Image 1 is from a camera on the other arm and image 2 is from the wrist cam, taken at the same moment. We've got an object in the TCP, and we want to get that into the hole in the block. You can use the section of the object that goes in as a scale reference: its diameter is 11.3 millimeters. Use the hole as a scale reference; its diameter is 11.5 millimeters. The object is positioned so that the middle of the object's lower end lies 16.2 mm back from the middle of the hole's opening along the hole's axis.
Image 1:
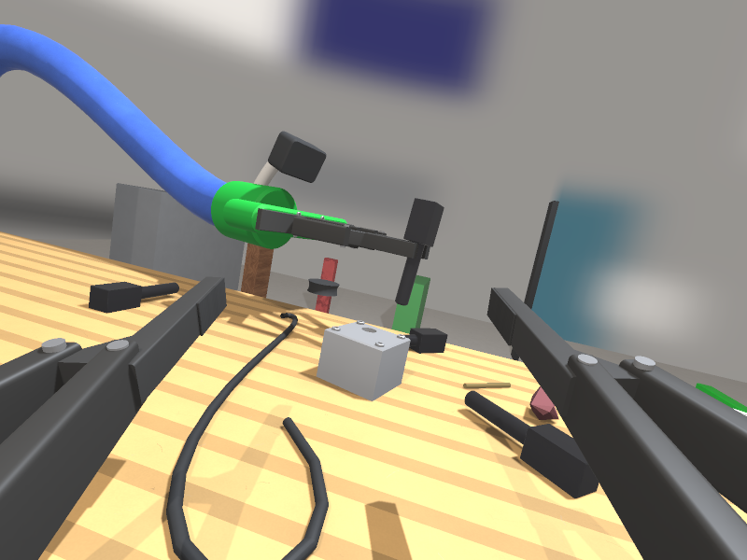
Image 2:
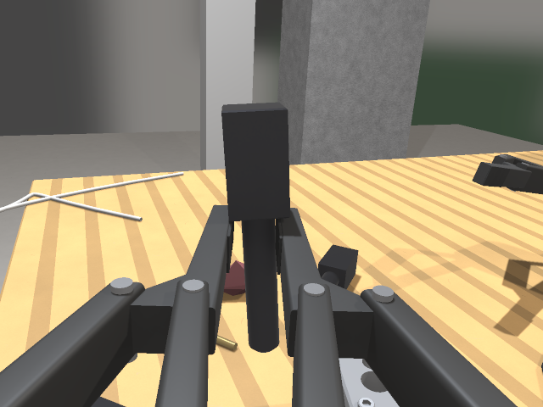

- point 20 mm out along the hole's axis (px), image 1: [374, 303]
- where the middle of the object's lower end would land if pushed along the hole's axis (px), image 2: [262, 381]
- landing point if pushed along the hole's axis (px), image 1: [397, 323]
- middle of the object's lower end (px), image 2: [264, 345]
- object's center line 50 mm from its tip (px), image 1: [417, 245]
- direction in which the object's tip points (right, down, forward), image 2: [0.03, 0.95, 0.31]
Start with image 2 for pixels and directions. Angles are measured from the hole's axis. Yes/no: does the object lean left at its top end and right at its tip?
yes
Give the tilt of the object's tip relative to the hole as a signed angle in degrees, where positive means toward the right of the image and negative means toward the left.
+5°
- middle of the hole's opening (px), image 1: [369, 329]
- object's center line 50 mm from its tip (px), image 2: [258, 216]
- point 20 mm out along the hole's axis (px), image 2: [382, 337]
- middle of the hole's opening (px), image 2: [375, 381]
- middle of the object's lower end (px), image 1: [400, 304]
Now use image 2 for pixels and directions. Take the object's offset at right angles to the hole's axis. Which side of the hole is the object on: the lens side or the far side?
the lens side
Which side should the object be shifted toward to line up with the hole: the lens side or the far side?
the far side
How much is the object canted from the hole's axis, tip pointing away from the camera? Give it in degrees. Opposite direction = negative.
-1
